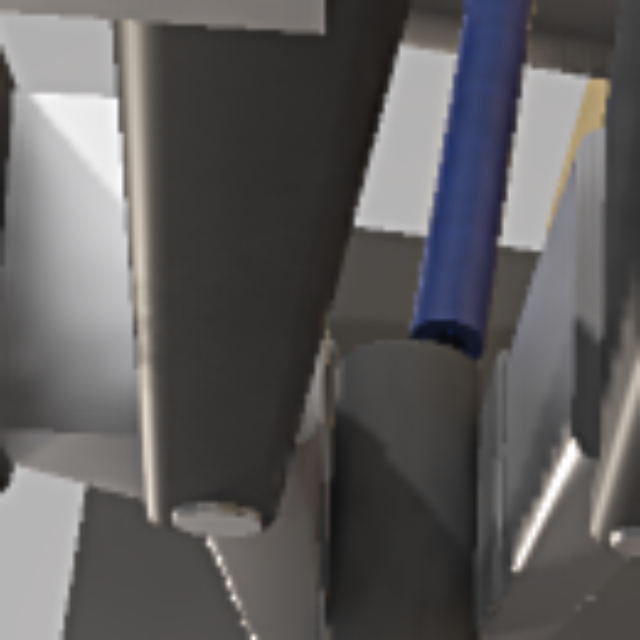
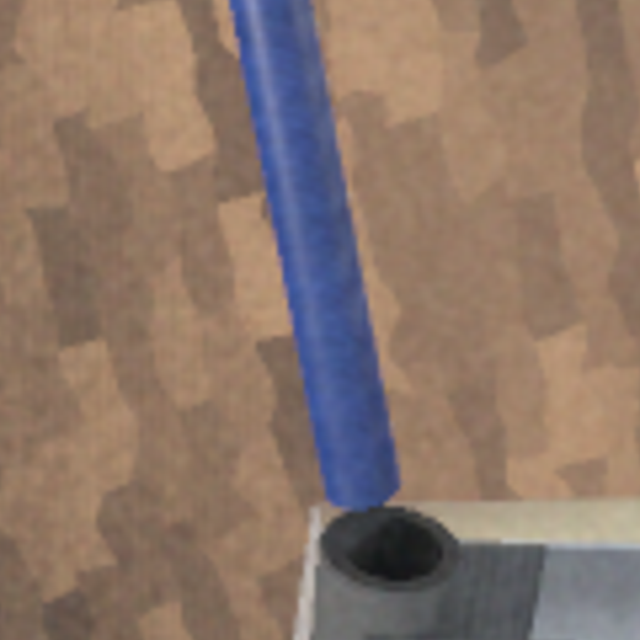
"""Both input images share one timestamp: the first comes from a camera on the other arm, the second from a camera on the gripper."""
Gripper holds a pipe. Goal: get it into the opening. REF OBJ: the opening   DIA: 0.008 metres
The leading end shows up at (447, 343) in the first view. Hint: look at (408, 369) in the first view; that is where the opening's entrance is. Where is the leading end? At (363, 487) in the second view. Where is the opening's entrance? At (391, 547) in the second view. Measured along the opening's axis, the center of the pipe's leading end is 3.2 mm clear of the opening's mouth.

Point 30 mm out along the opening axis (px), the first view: (420, 29)
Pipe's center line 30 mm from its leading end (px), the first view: (489, 72)
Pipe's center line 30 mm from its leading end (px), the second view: (295, 130)
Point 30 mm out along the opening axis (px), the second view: (424, 196)
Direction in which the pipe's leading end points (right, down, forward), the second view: [0.18, 0.97, 0.19]
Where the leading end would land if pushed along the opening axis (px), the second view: (360, 522)
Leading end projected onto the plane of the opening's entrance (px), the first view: (446, 381)
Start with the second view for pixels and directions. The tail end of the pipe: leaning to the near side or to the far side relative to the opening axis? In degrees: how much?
Far side, 3°
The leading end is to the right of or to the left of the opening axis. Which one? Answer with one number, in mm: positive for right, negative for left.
-2.6
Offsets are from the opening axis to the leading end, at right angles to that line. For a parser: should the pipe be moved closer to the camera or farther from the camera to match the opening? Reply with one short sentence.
It should be moved closer to the camera.
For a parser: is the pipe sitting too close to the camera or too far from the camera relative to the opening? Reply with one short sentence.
It is too far from the camera.
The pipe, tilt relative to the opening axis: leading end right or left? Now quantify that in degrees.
Right, 14°
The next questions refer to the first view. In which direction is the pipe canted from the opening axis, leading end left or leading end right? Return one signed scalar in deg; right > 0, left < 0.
-6
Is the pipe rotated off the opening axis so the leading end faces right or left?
Left
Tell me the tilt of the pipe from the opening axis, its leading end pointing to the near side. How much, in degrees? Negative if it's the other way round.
14
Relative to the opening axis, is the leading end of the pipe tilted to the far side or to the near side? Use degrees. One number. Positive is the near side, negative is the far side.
14
